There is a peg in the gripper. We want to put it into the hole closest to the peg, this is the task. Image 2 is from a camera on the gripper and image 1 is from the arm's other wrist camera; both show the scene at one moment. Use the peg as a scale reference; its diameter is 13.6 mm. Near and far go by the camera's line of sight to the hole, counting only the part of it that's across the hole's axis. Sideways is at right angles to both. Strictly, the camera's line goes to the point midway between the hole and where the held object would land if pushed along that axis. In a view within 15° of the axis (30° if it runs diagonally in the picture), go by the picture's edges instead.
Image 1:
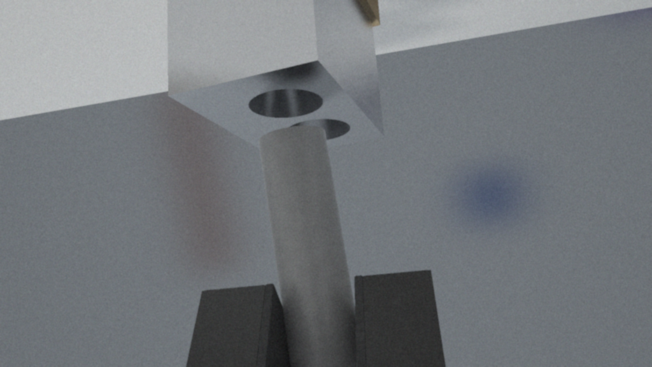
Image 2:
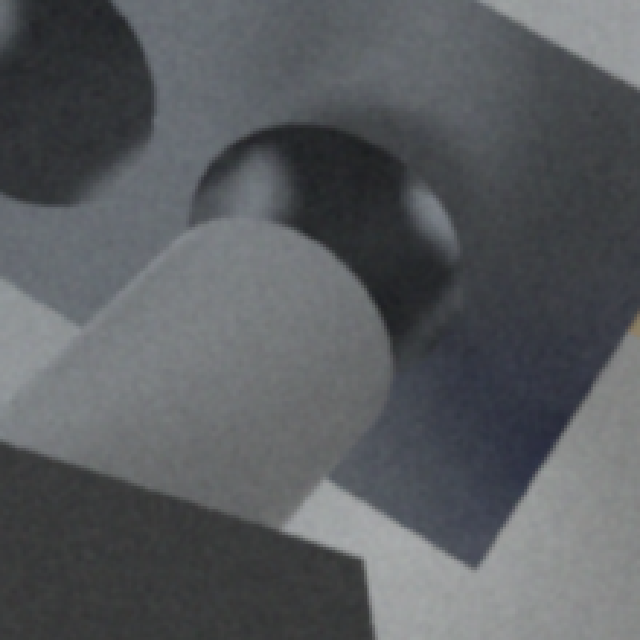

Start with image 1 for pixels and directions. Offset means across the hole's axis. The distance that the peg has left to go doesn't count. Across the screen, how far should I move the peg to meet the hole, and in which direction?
0.8 mm to the left
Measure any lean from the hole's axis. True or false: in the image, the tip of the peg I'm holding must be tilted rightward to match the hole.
True
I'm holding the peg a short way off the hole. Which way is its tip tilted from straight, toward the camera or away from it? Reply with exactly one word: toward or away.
toward
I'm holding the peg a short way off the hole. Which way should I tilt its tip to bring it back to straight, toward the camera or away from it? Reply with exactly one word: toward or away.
away
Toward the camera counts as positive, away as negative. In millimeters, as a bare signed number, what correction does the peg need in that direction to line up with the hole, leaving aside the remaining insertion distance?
-0.7
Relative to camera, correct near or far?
Far
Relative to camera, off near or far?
Near
